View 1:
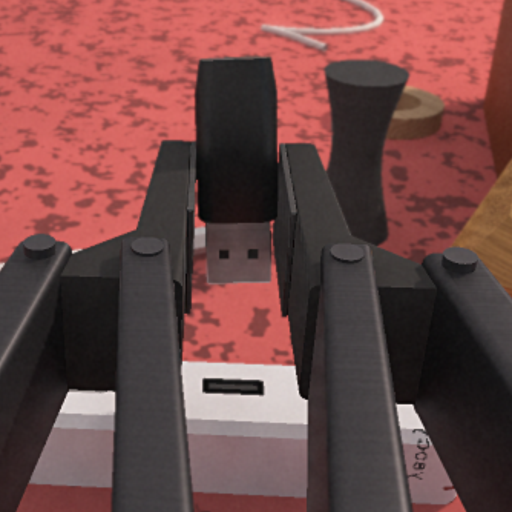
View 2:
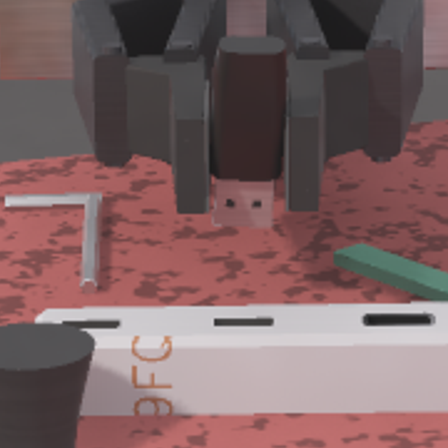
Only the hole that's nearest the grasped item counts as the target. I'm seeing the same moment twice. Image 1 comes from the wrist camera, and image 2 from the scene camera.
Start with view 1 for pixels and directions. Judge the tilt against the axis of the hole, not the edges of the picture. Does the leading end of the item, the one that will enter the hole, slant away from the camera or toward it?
toward
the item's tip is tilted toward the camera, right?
yes
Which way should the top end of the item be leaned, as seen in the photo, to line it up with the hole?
Right
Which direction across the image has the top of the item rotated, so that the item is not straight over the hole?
Left
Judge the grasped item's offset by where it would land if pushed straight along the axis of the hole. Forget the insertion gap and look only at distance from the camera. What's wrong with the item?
Too far from the camera.
